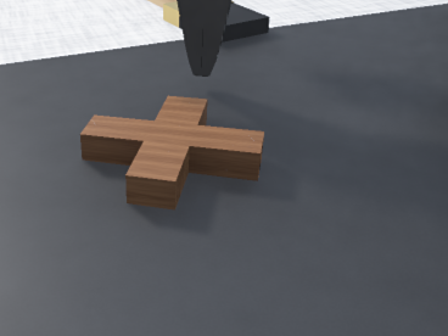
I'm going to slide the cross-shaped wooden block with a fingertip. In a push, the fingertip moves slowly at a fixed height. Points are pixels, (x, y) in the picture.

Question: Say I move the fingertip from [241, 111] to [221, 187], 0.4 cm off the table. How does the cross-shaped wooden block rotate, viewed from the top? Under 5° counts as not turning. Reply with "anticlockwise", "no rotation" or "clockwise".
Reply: clockwise
